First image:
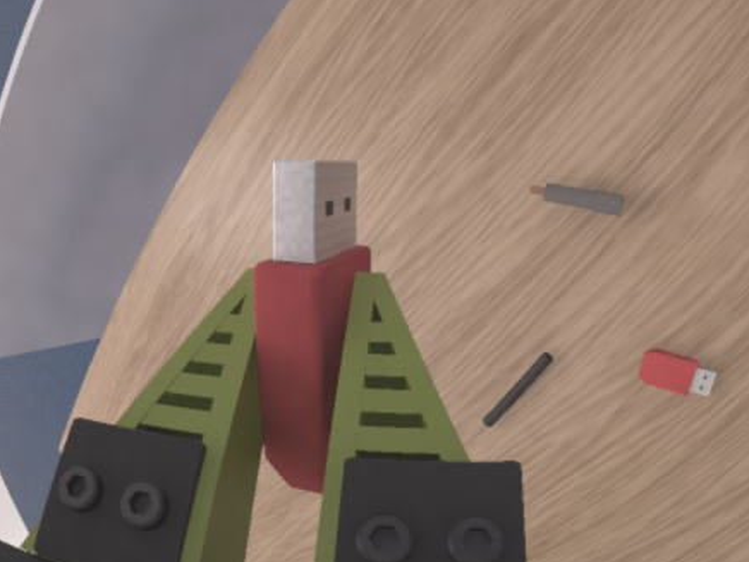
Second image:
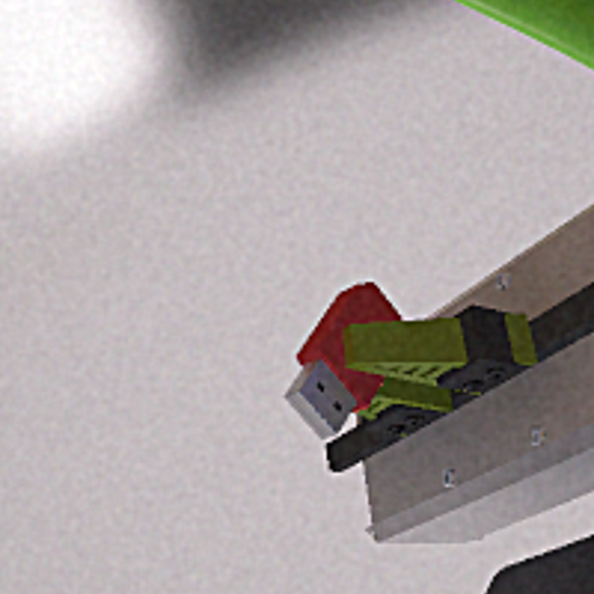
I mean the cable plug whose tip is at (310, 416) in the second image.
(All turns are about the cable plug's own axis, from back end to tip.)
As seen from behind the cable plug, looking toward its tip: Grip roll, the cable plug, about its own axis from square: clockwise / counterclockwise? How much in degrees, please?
Counterclockwise, 10°
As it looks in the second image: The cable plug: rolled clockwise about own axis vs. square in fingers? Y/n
Yes
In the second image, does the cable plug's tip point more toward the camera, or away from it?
Toward
